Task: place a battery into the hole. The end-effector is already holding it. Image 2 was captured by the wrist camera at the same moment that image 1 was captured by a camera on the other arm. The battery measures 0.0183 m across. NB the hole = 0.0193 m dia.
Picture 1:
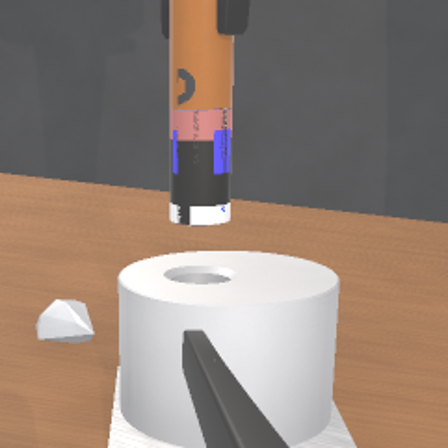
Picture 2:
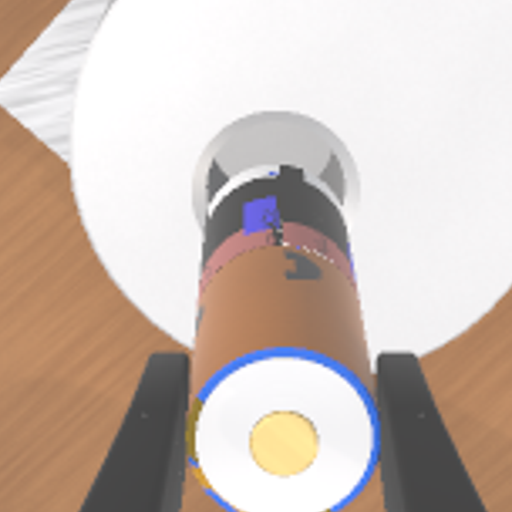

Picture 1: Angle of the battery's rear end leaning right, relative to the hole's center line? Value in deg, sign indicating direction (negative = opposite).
0
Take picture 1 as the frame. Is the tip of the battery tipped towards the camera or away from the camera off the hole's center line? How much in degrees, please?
0 degrees
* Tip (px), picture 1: (199, 220)
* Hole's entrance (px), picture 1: (200, 274)
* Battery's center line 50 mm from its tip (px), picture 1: (201, 51)
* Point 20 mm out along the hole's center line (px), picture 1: (201, 211)
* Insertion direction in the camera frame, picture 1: [0.03, 0.96, 0.29]
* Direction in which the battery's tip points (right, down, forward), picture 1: [0.03, 0.96, 0.29]
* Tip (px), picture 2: (275, 232)
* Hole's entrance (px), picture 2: (275, 193)
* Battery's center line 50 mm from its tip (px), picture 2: (281, 379)
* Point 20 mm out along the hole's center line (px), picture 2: (278, 236)
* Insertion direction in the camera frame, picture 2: [-0.02, -0.34, 0.94]
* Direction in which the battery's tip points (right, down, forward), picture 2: [-0.02, -0.34, 0.94]
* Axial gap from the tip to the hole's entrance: 17.1 mm
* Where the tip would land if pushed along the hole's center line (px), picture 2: (273, 195)
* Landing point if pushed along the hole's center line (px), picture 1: (199, 274)
